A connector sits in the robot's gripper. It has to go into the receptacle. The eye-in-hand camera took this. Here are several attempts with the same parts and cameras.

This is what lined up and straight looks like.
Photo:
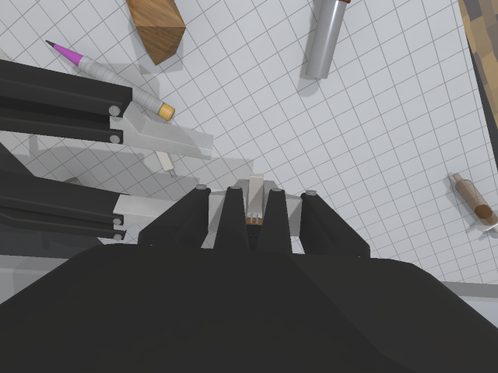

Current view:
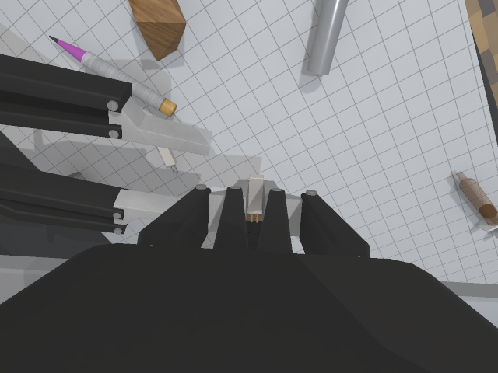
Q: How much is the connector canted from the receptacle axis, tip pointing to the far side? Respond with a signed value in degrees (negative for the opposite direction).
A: 2.9
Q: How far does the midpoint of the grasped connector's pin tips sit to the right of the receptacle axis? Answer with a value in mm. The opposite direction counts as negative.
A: 1

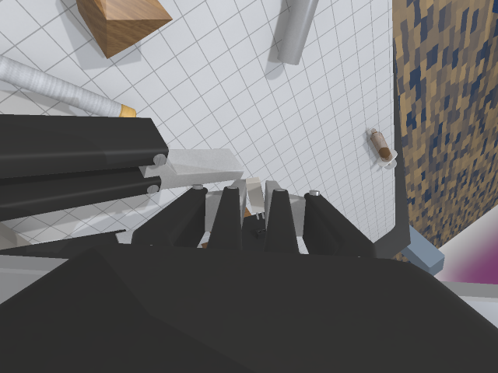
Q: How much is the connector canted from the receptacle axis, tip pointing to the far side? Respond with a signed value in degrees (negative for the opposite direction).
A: 6.8
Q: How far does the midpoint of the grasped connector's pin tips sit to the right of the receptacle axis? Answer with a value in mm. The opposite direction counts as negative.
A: -2

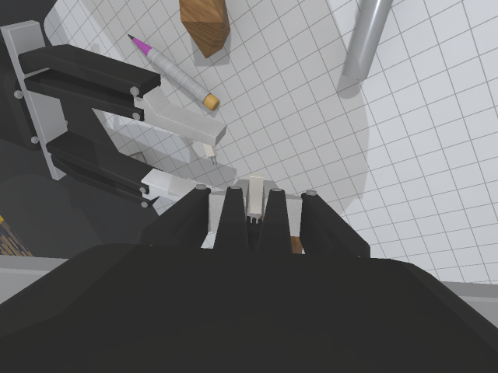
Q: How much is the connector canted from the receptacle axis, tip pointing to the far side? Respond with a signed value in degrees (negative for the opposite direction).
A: 0.1
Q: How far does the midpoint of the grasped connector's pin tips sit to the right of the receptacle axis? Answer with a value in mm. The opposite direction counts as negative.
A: -1

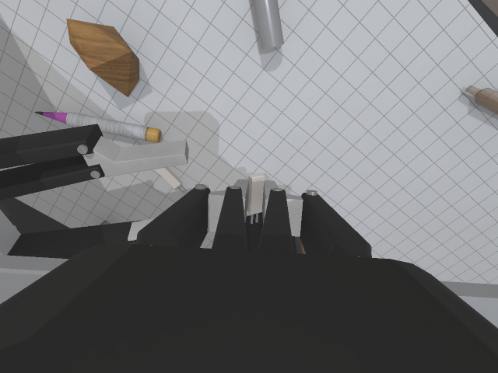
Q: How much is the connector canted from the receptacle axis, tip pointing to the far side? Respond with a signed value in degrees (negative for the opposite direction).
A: 4.7
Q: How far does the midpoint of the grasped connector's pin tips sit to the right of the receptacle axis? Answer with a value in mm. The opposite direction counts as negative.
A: -4

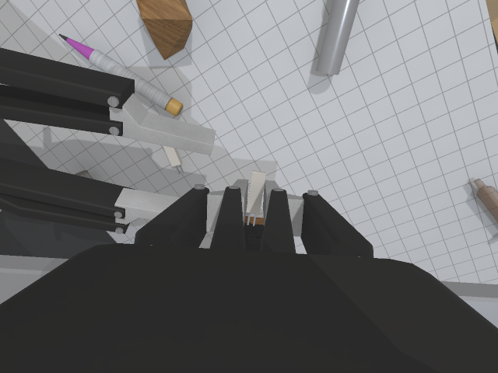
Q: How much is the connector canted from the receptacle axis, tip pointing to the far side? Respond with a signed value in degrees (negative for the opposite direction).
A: -15.7
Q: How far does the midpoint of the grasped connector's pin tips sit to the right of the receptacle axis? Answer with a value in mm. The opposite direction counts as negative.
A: -3

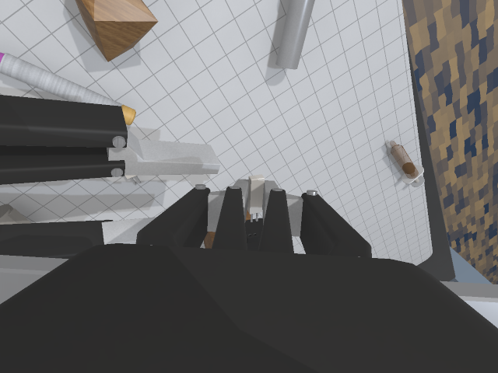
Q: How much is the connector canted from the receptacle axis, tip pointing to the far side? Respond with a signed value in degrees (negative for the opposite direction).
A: -0.5
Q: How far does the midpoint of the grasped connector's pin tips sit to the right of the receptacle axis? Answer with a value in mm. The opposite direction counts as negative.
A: 0

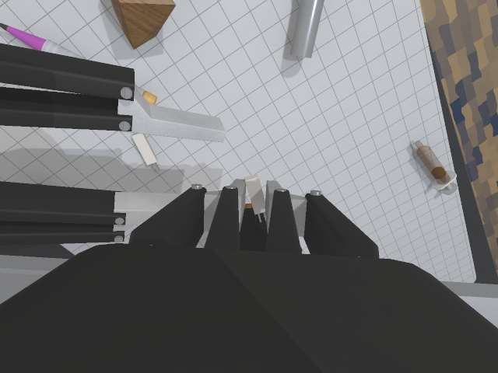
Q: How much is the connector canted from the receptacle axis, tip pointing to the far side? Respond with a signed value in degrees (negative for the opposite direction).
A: 6.0
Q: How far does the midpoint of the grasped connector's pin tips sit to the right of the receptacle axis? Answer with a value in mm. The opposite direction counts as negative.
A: 1
